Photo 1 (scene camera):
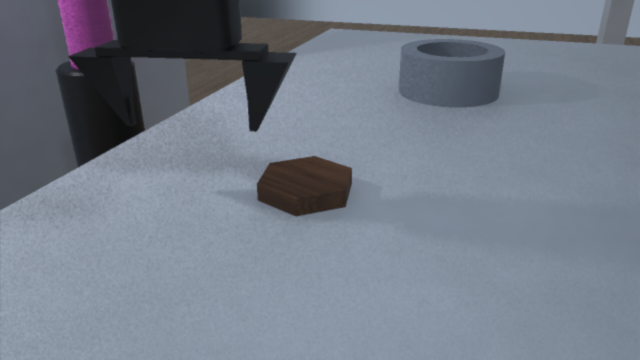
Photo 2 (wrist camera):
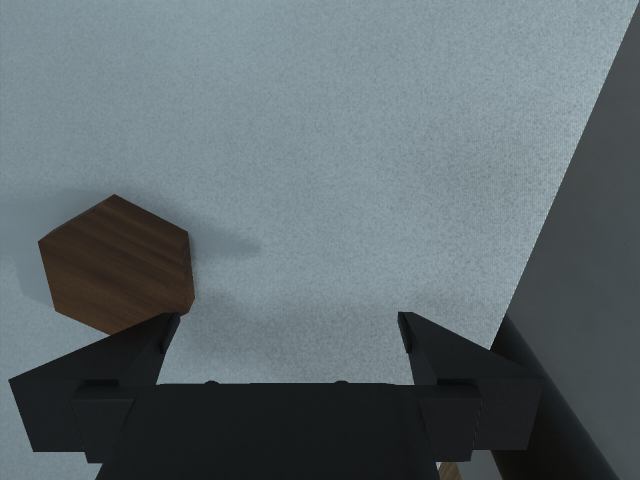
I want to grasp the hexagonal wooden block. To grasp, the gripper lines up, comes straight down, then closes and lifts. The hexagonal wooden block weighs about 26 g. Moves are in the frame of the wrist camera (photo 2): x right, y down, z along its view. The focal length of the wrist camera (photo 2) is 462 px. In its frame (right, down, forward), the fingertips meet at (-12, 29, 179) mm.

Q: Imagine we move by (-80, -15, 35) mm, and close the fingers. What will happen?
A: It's held firmly, and lifts cleanly.

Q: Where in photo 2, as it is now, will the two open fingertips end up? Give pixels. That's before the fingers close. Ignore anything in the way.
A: (29, 271) and (212, 271)

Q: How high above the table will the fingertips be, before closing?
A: 7 mm

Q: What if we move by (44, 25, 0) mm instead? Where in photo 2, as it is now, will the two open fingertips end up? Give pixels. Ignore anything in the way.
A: (293, 380) and (510, 379)

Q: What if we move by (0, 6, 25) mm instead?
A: (197, 321) and (388, 321)

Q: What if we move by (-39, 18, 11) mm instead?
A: (93, 356) and (299, 356)

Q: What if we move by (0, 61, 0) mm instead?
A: (180, 474) and (397, 473)
